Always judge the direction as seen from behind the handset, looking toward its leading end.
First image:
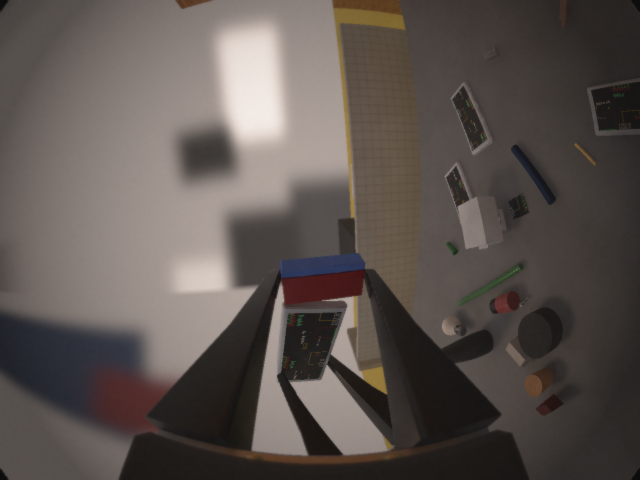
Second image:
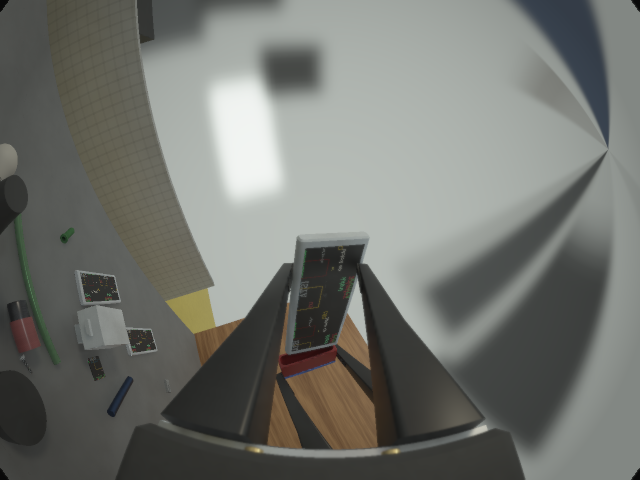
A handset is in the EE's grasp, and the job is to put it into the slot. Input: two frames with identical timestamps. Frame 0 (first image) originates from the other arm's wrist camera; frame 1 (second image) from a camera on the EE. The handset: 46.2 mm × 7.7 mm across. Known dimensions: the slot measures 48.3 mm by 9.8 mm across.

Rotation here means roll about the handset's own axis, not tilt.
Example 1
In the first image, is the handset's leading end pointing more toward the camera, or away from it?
toward
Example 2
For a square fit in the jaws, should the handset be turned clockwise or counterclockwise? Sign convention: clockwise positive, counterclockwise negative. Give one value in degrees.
23
